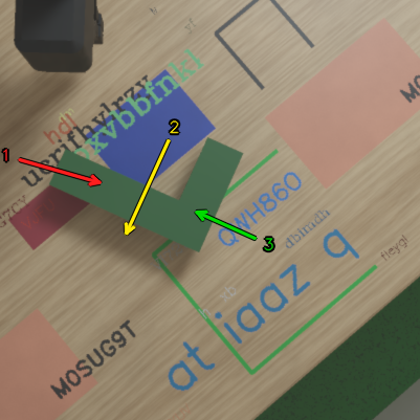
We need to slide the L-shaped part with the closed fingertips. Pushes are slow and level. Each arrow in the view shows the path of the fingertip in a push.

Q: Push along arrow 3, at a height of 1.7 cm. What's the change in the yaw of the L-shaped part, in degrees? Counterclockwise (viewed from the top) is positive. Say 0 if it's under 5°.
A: 0

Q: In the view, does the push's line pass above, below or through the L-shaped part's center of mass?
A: Through it

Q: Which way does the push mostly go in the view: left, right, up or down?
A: left

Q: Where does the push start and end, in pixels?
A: From (255, 238) to (197, 212)
